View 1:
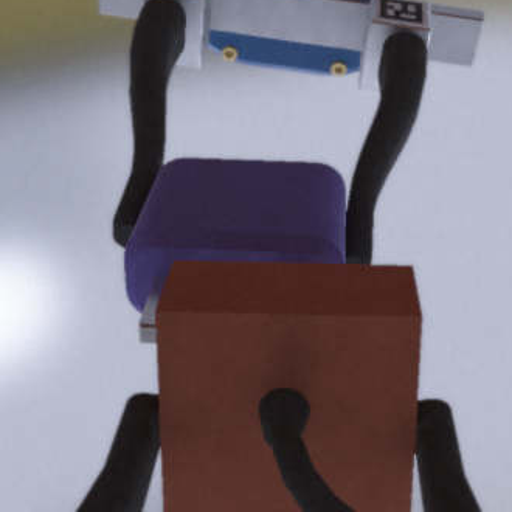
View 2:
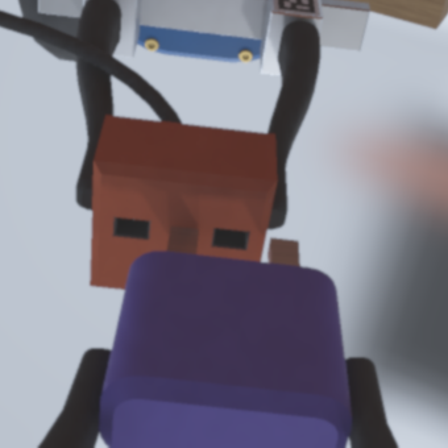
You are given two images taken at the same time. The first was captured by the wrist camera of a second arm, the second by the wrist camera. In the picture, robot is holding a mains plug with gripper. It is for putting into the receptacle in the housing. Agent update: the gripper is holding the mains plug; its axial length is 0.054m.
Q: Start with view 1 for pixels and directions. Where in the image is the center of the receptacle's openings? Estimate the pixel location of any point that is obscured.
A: (289, 344)
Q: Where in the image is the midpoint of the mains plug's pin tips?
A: (221, 338)
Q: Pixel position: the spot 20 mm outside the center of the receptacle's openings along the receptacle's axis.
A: (293, 290)
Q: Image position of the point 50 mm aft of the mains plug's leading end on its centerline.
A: (250, 204)
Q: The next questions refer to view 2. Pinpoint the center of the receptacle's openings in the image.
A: (181, 233)
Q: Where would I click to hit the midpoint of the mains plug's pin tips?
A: (233, 239)
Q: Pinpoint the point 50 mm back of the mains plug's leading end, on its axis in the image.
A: (224, 421)
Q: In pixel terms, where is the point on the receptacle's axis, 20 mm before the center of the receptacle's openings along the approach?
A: (174, 301)
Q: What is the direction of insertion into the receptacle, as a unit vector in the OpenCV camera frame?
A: [0.02, -0.58, 0.81]
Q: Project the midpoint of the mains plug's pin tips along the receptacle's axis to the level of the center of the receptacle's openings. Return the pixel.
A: (233, 237)
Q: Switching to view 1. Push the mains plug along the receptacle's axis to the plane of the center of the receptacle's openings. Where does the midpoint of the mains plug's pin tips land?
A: (220, 339)
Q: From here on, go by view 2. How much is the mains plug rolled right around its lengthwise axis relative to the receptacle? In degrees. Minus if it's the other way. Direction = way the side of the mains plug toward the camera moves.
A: 0
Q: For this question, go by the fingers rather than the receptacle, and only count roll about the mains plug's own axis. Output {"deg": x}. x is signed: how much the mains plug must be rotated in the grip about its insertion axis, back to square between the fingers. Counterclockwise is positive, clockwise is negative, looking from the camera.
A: {"deg": 6}
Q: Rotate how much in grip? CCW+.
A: +6°
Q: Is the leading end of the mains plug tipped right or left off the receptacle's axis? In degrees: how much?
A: right, 1°
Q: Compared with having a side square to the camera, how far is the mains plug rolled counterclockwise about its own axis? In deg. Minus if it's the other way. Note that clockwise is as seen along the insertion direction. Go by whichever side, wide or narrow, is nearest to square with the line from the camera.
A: -5
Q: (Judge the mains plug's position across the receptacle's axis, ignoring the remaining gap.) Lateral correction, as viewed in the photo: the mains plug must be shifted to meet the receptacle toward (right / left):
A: Left
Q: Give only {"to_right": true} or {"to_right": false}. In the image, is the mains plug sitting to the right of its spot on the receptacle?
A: {"to_right": true}
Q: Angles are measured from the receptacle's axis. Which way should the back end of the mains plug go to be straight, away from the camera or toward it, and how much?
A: Away from the camera, 5 degrees.
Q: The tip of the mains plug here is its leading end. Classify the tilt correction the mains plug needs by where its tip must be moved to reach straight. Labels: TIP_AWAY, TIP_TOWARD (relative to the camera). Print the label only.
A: TIP_TOWARD
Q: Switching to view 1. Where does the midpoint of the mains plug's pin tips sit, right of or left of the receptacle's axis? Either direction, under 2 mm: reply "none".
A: left
